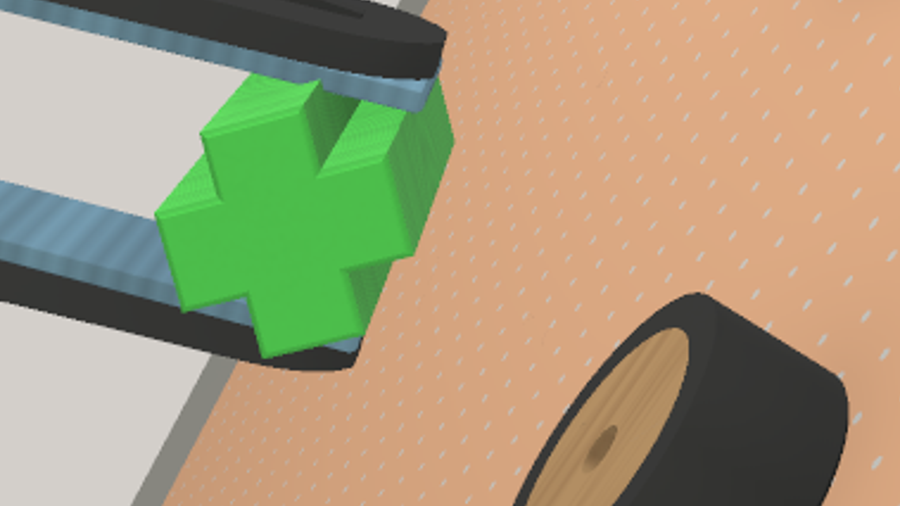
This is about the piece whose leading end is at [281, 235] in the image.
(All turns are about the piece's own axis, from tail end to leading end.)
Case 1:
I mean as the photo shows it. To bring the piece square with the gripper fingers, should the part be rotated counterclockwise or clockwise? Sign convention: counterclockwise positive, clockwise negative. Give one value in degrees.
-29
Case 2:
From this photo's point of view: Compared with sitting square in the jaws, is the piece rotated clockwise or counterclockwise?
counterclockwise
